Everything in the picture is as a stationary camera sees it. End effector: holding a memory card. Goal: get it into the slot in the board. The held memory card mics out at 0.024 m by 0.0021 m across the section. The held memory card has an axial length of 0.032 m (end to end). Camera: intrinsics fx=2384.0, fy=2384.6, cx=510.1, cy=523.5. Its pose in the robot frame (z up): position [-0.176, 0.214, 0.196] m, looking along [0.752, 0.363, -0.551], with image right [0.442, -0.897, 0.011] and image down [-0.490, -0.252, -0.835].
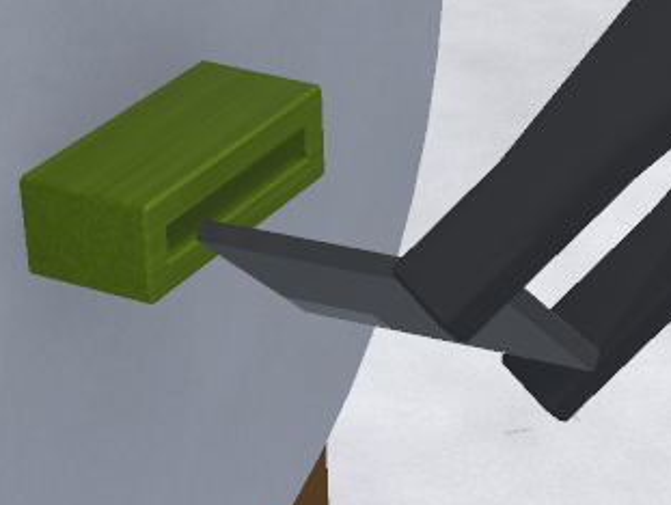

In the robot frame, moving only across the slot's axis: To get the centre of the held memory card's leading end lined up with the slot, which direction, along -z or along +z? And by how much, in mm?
+z, 6.0 mm
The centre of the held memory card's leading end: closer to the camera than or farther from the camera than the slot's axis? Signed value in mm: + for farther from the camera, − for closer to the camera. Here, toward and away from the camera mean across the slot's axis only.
+0.4
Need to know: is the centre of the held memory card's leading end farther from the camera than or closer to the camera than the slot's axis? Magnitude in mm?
Farther, 0.4 mm
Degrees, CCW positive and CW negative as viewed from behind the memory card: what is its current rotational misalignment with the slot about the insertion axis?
-42°
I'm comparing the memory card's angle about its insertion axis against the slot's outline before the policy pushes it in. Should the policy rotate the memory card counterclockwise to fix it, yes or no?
Yes.
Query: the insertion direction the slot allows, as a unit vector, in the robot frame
[0.00, 1.00, 0.00]
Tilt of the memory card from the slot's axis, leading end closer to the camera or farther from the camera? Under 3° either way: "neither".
neither
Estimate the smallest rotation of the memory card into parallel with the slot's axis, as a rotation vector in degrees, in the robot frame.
[2, 0, -1]
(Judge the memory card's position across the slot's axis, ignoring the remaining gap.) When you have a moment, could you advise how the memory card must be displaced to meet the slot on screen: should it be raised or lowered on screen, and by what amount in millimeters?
Raised, 6.8 mm
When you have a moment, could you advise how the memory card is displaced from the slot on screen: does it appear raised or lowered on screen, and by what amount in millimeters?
Lowered, 6.8 mm
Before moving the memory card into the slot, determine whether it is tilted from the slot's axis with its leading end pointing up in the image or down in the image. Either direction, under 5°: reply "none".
none
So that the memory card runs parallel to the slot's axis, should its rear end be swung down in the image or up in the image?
Down
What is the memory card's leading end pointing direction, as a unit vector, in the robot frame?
[-0.01, 1.00, -0.04]
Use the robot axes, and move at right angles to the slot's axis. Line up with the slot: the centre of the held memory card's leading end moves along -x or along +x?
+x
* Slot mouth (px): [241, 191]
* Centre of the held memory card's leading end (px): [254, 267]
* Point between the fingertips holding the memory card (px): [482, 352]
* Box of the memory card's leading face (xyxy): [194, 217, 309, 311]
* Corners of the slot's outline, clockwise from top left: [168, 227], [307, 126], [308, 158], [170, 260]
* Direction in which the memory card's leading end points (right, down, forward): [-0.90, -0.21, 0.38]
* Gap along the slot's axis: 3.0 mm
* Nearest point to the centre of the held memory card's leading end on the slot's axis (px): [268, 197]
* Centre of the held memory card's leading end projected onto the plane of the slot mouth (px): [228, 260]
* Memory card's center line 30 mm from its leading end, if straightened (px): [536, 336]
